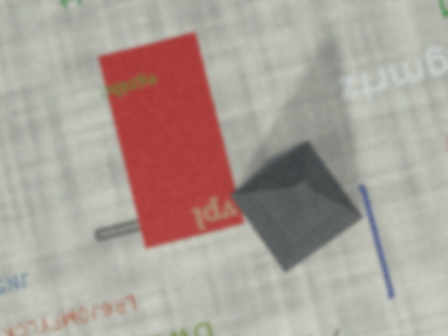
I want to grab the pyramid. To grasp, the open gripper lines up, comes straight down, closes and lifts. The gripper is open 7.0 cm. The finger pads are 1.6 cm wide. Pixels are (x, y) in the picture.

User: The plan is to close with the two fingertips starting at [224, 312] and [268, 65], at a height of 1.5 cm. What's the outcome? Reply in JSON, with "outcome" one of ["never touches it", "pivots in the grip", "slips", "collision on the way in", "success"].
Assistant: {"outcome": "slips"}
